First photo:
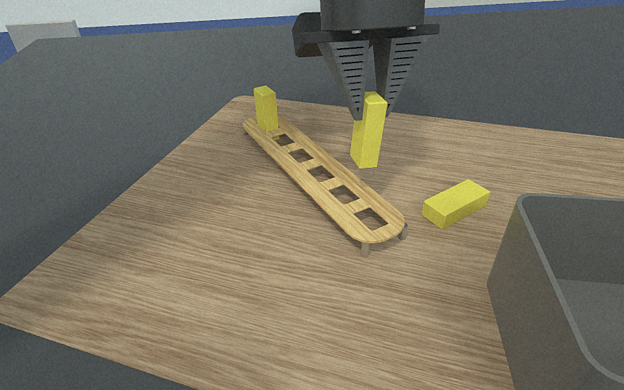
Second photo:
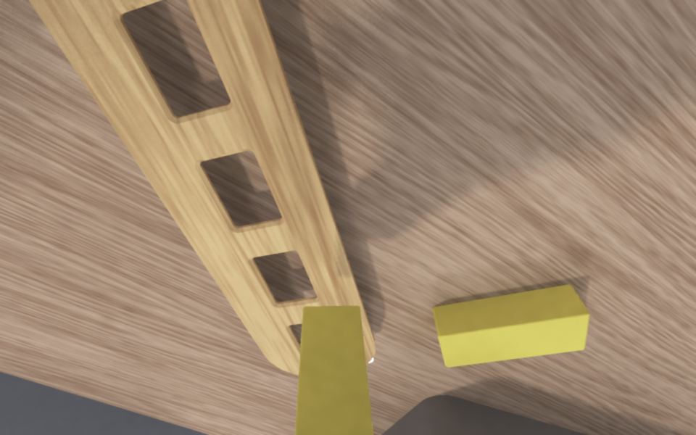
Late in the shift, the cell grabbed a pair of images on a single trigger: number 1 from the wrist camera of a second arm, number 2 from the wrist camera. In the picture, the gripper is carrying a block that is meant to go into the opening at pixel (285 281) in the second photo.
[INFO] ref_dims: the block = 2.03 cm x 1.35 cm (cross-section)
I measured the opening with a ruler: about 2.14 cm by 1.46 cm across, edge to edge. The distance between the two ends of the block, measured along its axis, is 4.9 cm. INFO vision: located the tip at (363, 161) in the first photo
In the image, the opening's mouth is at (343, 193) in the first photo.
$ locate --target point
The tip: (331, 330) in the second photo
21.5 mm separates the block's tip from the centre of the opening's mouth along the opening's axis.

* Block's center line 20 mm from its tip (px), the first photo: (366, 136)
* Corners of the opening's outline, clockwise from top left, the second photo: (250, 259), (296, 251), (317, 300), (276, 306)
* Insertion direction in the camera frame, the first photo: [0.02, 0.80, 0.60]
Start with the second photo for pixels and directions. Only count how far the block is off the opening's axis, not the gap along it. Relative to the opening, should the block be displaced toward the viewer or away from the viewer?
Away from the viewer
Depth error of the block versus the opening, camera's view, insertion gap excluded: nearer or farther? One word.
nearer
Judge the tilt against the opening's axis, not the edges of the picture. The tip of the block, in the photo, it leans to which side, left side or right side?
left
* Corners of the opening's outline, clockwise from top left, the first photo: (327, 189), (343, 183), (360, 197), (343, 203)
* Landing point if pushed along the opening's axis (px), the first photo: (361, 185)
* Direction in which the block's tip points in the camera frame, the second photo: [-0.04, -0.58, 0.81]
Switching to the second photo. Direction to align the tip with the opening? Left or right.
Left
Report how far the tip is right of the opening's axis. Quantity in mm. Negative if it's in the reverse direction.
14.8
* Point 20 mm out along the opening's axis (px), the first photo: (344, 170)
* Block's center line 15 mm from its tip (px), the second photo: (332, 387)
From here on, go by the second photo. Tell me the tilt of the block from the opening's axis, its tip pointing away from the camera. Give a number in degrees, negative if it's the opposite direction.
2
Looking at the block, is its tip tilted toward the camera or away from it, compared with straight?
away
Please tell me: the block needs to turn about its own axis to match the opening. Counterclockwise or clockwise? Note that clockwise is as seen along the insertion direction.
Counterclockwise
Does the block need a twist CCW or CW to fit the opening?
It needs a 16° twist CCW.
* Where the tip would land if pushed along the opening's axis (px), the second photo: (336, 271)
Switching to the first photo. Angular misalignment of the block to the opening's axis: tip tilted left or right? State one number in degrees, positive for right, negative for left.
-4
